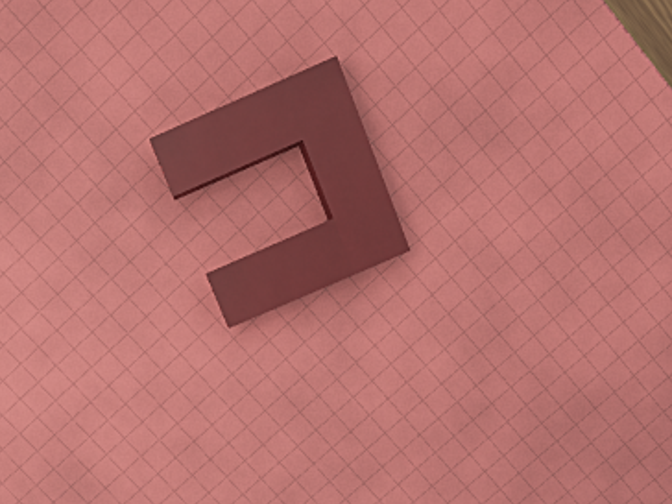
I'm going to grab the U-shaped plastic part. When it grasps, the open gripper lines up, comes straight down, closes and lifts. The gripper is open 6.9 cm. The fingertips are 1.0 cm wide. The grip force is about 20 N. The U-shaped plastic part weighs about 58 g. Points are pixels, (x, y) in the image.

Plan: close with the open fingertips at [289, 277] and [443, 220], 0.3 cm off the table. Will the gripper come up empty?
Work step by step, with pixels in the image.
Way in: a finger hits the U-shaped plastic part at [294, 290].
Answer: Yes.
